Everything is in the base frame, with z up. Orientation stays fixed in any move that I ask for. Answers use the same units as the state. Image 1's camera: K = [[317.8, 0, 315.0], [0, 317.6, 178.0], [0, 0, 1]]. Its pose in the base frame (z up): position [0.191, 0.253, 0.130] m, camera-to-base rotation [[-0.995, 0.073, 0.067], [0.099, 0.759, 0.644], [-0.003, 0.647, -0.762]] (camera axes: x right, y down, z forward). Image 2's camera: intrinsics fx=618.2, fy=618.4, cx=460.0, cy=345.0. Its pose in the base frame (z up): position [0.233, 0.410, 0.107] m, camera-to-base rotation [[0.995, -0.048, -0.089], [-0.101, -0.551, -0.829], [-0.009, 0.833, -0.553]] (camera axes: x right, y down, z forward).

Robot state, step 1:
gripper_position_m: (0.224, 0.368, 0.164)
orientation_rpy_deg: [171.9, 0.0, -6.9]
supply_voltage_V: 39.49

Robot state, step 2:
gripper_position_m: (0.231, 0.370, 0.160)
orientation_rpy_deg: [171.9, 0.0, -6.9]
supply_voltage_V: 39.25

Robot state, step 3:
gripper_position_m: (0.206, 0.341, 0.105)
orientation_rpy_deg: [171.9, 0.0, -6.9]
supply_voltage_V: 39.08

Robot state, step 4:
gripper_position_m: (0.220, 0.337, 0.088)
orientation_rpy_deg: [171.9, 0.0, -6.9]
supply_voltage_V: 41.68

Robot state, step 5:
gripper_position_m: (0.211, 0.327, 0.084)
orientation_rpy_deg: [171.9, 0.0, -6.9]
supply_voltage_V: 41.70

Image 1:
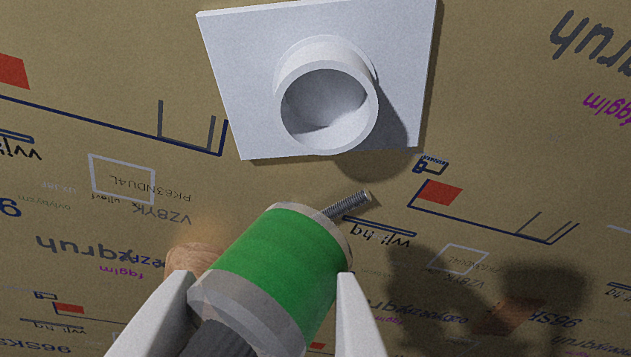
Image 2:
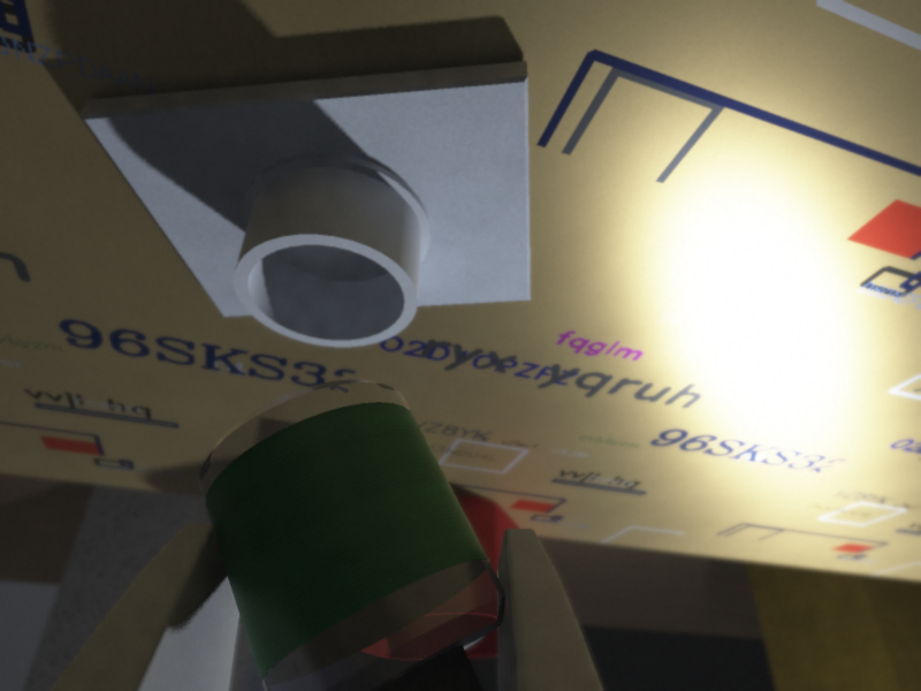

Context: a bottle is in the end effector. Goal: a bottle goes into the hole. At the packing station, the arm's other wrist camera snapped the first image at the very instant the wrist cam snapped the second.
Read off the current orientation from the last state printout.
[171.9, 0.0, -6.9]
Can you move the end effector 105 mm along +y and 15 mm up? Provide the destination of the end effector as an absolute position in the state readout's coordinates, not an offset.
(0.211, 0.432, 0.099)
